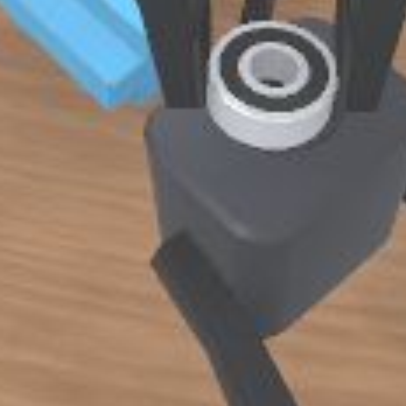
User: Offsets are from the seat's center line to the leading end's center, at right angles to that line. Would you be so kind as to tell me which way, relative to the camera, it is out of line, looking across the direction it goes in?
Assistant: Toward the camera

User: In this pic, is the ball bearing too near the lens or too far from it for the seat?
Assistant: Too near

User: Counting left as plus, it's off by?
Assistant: 2.2 mm

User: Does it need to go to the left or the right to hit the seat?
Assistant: right

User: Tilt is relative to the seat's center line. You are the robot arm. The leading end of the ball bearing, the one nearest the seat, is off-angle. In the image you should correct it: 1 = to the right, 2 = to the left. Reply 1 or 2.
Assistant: 1

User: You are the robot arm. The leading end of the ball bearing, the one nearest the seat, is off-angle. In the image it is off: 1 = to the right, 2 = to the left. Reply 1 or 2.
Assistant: 2

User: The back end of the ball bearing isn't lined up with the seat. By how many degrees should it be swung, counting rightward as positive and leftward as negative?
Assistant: -5°
